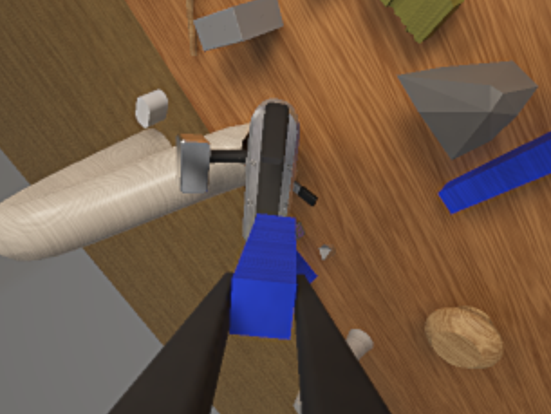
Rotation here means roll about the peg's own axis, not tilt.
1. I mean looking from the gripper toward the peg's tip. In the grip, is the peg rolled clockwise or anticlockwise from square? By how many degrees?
Clockwise, 4 degrees
